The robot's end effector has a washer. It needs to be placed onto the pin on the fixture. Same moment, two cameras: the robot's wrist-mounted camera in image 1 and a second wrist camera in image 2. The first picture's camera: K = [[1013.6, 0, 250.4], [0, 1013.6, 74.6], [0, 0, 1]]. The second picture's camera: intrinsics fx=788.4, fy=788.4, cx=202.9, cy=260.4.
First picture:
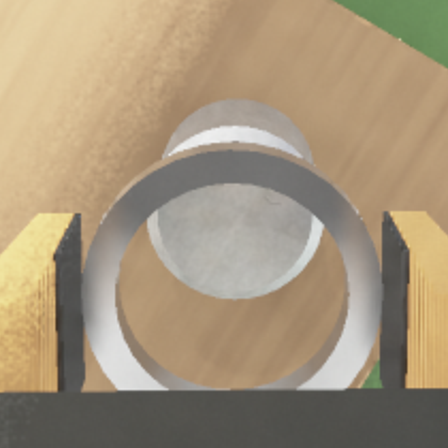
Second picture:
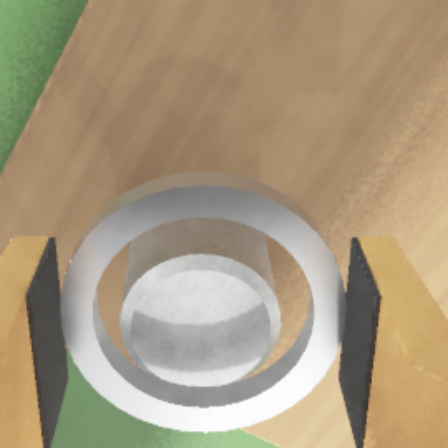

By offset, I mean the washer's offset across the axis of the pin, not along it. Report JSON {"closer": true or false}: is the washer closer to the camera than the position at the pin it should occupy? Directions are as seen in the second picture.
{"closer": true}
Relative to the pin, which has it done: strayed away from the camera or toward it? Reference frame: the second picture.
toward
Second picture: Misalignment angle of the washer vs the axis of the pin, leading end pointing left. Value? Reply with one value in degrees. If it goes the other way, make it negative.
-1
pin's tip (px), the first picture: (234, 217)
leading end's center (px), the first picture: (232, 283)
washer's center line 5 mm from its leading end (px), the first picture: (232, 297)
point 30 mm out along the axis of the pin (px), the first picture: (229, 294)
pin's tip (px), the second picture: (200, 331)
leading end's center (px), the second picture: (203, 299)
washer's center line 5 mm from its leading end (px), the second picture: (203, 318)
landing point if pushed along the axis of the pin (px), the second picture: (202, 285)
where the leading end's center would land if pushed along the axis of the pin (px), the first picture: (232, 273)
